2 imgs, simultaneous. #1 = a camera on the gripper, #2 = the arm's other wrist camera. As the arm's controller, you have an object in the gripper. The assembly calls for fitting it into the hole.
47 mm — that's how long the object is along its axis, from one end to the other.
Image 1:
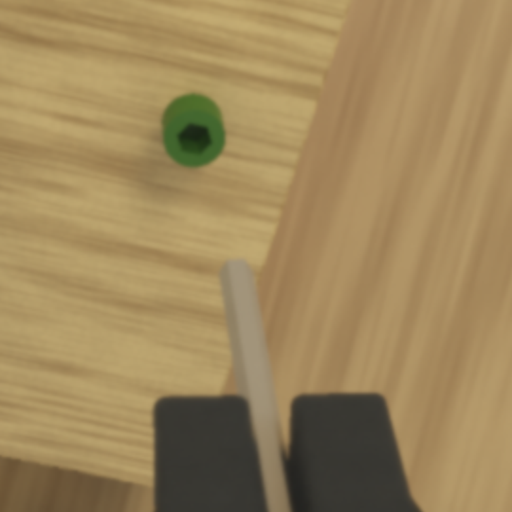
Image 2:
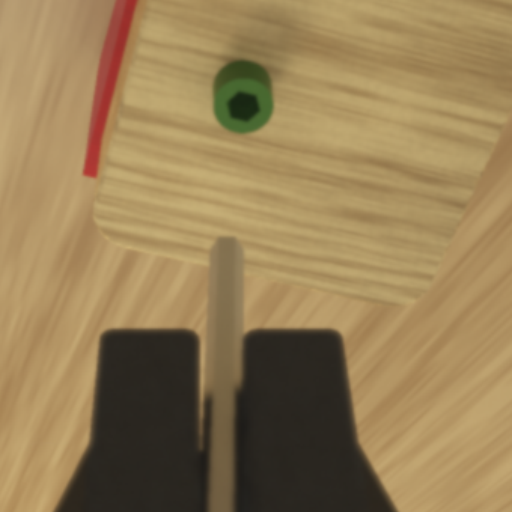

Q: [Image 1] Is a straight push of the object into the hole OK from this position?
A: No. Swing the object's rear end 7 degrees nearer to the camera, pivoting on its tip. Twist it 15 degrees clockwise, as seen from its rear end. Move the object 2 mm to the left and 1 mm nearer to the camera. Then guide it straight in.
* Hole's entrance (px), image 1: [194, 139]
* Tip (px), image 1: [235, 270]
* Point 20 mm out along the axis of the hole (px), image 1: [204, 215]
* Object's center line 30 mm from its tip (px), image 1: [269, 472]
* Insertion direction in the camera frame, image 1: [-0.01, -0.44, 0.90]
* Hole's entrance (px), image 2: [243, 106]
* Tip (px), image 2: [226, 248]
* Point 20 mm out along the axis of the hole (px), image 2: [247, 192]
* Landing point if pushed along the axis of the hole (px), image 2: [223, 103]
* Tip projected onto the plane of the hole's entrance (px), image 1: [214, 141]
